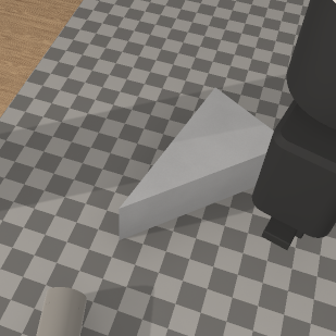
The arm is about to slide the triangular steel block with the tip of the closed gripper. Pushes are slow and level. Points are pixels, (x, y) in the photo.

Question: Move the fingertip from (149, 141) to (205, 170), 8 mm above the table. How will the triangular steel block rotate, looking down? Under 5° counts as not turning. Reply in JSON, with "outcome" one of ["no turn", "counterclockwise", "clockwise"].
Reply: {"outcome": "no turn"}
